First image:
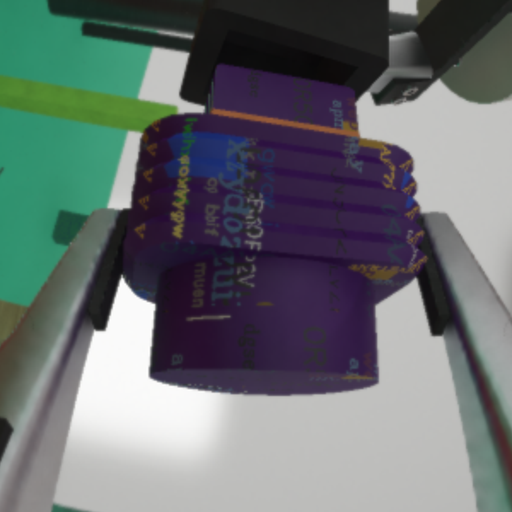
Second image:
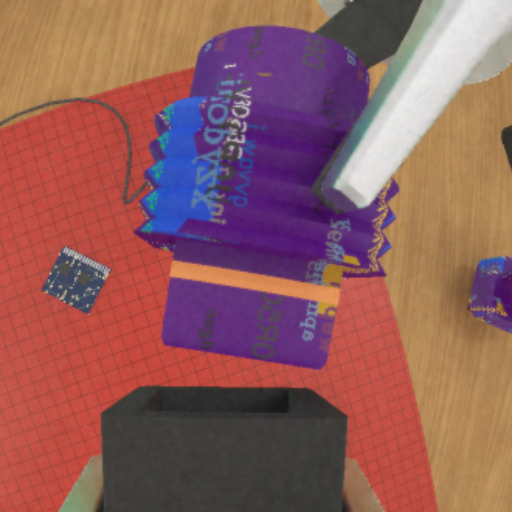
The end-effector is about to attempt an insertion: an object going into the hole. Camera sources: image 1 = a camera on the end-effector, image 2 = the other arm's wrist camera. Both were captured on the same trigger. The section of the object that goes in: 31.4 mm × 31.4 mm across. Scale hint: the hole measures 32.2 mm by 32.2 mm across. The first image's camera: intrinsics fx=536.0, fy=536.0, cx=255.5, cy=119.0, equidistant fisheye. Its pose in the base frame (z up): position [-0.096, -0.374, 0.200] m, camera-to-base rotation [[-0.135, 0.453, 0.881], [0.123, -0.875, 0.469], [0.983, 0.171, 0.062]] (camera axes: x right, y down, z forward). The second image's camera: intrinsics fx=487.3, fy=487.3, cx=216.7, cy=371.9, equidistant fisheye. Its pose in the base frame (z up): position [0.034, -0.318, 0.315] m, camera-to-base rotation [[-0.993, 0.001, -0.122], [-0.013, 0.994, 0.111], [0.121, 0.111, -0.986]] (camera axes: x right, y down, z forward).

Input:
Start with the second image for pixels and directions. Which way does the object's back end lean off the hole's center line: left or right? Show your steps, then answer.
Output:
Leading end at (238, 347)
50 mm back along its center line: (274, 125)
If it were straight, that would be at (239, 128)
The difference has a component of 34.0 px right
At about 4.49 px/mm, that's 34.0 / 4.49 = 7.6 mm
Its back end leans asin(7.6 / 50) = 9° that way, so its leading end points left
=> right
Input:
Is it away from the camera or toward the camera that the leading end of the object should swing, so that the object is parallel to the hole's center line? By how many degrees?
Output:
toward, 4 degrees
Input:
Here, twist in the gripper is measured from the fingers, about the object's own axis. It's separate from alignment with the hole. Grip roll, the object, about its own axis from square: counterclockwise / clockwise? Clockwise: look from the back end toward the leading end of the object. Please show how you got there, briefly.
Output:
Across its leading end, its midline runs from (170, 337) to (304, 358)
Square in the fingers, that would run from (171, 339) to (299, 355)
So it's rolled about 15° clockwise
=> clockwise
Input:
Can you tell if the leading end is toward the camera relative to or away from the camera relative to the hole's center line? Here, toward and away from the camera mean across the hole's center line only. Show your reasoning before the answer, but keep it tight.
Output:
The second image: leading end at (238, 347), hole at (224, 399)
The first image: leading end at (269, 113), hole at (274, 81)
Let g be the gap along the axis, d the offset away from the second image's camera, and s the offset to the right in the second image
s ≈ 2.8 mm
In the second image it looks 11.2 mm out along the axis: 0.99 g + 0.15 d = 11.2
In the first image it looks -0.2 mm across the axis (right is positive): -0.97 d + 0.24 s = -0.2
Solving: g = 11.2 mm, d = 0.9 mm
=> away
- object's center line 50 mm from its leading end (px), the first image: (265, 320)
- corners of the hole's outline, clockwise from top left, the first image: (228, 29), (358, 67), (311, 123), (202, 94)
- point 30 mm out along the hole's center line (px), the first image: (258, 190)
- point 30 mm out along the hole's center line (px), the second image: (226, 260)
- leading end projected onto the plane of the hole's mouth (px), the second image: (237, 398)
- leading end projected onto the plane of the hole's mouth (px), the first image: (274, 75)
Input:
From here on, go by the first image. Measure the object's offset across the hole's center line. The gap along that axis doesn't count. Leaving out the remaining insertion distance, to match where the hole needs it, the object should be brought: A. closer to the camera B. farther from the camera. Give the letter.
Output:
B
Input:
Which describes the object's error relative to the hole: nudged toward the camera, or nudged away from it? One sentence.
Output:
It's nudged toward the camera.
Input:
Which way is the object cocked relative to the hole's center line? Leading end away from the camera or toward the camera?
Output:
away
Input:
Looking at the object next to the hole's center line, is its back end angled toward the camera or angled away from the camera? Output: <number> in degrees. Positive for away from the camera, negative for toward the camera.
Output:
-7
